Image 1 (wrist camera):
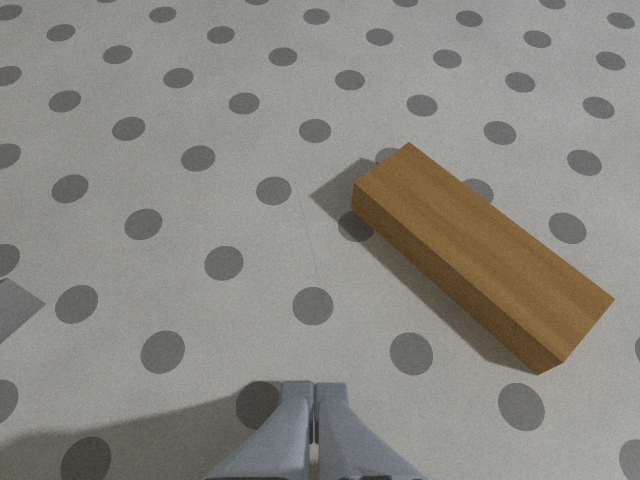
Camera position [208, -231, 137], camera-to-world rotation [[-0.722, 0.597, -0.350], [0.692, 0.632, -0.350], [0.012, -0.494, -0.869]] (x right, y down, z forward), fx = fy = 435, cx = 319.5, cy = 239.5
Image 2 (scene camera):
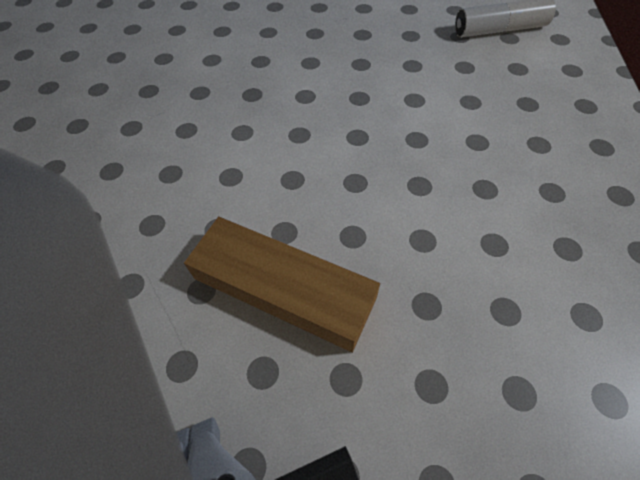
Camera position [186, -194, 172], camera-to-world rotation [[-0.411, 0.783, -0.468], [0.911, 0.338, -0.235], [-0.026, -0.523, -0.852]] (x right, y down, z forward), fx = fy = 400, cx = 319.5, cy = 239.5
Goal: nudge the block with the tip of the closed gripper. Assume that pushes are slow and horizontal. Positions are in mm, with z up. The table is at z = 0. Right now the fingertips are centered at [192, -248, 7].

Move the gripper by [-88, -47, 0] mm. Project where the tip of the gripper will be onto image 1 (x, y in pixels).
[395, 142]

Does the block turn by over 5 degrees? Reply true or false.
true

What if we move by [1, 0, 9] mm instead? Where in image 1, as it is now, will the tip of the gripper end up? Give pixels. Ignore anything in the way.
[311, 389]

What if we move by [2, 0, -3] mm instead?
[309, 399]

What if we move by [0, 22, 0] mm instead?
[369, 454]

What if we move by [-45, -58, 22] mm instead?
[292, 146]
